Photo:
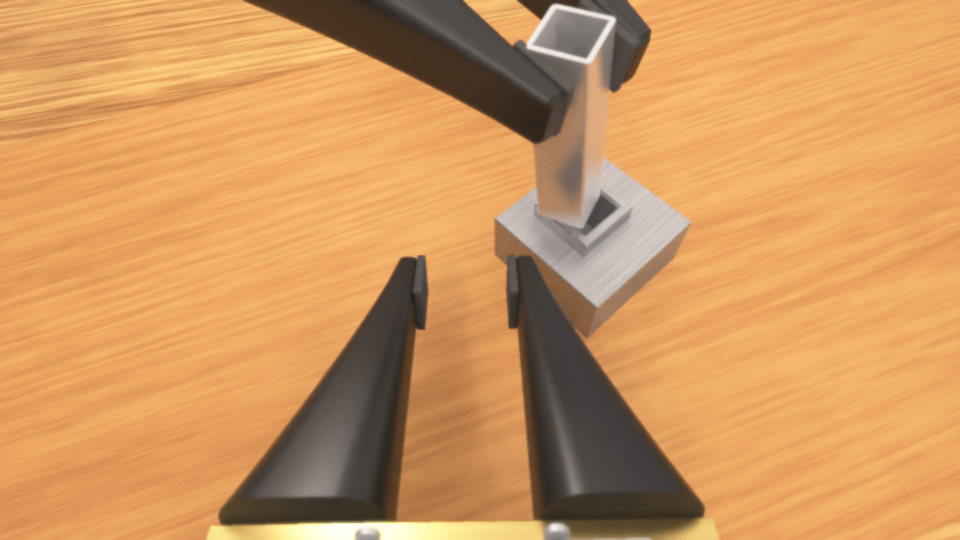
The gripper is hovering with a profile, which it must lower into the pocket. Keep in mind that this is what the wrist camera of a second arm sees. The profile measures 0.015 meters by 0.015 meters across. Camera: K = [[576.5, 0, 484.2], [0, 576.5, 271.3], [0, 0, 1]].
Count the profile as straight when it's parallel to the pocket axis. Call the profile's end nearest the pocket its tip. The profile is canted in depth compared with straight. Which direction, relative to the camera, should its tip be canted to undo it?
Toward the camera
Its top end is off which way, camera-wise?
Toward the camera.
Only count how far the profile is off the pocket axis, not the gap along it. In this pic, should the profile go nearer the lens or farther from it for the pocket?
Farther
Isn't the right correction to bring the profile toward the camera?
No
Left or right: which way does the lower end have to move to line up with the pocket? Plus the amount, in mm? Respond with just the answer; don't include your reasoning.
right, 4.6 mm
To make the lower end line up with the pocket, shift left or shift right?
right
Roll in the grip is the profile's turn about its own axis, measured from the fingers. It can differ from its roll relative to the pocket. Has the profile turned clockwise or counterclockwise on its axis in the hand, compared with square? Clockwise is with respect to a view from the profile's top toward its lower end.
counterclockwise
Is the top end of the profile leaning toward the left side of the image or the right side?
Left side
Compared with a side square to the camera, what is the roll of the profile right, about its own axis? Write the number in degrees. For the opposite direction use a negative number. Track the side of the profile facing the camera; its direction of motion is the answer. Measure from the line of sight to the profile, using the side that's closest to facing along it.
-23.1
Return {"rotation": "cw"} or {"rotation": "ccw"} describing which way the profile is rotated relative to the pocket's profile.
{"rotation": "ccw"}
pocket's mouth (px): (583, 205)
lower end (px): (569, 202)
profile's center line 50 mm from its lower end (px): (570, 77)
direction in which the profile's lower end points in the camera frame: [0.12, 0.48, 0.87]
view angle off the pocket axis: 37.4°
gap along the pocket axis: 5.3 mm
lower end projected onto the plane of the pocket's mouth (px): (567, 212)
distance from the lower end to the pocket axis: 6.2 mm
